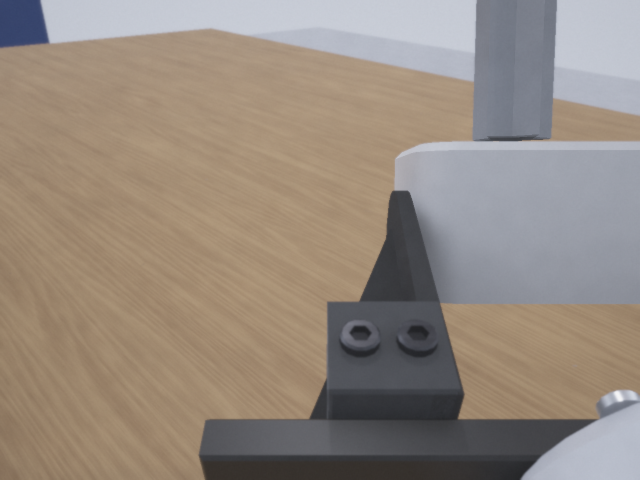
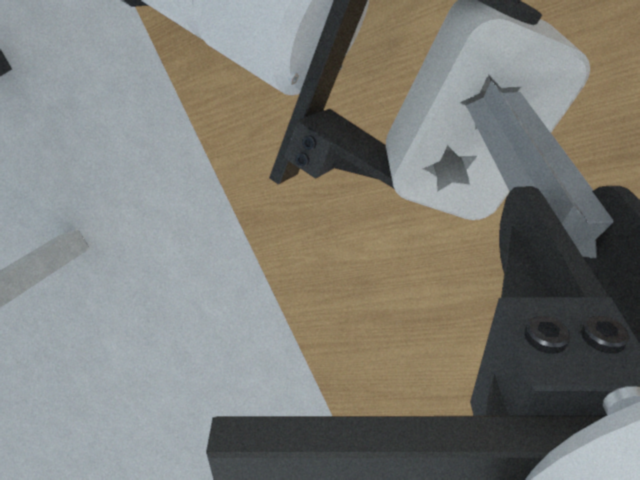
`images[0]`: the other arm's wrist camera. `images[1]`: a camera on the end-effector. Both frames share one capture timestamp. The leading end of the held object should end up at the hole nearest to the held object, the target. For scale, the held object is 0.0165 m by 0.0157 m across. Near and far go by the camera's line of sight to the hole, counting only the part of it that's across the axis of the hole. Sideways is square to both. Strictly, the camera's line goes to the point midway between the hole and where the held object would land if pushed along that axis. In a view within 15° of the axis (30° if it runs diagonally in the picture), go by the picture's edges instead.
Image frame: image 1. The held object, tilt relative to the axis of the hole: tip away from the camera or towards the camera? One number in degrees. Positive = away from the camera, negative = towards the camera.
0

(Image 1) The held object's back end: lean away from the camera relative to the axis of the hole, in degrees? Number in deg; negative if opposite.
0

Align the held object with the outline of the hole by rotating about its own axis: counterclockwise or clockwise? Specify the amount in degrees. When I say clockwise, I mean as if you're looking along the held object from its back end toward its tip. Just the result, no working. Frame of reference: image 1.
0°
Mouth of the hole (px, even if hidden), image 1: [511, 147]
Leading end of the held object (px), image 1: [511, 139]
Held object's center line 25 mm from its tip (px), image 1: [515, 20]
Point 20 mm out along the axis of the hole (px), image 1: [514, 52]
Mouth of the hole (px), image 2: [491, 103]
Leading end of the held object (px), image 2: [493, 106]
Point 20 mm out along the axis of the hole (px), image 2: [508, 133]
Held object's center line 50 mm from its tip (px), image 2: [547, 195]
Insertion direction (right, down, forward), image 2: [0.01, -0.62, 0.79]
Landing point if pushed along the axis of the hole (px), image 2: [491, 104]
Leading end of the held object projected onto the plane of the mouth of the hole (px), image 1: [511, 147]
